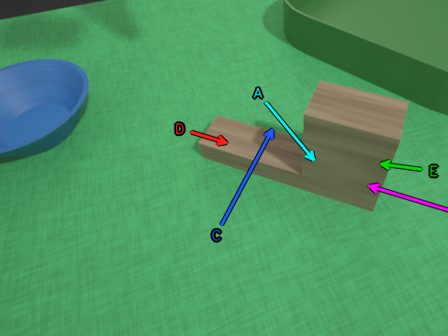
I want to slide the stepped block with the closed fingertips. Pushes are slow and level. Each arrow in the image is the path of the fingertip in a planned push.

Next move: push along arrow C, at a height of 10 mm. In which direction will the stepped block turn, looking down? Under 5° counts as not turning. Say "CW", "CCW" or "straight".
CW
